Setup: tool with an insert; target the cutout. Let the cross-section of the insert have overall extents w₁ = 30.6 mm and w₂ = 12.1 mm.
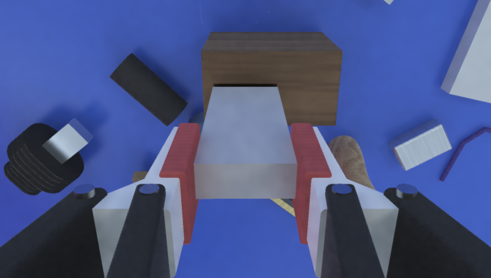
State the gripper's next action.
It's lined up and straight, so slide it straight in.

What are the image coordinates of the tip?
(245, 99)

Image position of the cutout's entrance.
(245, 95)

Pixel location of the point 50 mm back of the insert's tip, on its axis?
(245, 142)

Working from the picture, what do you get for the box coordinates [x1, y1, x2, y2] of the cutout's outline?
[213, 83, 277, 107]

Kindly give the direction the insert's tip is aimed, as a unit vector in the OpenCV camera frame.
[0.00, -0.41, 0.91]

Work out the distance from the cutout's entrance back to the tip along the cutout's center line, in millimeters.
5 mm

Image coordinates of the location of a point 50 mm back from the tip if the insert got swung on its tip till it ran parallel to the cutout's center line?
(245, 141)

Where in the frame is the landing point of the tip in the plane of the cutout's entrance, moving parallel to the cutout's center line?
(245, 95)
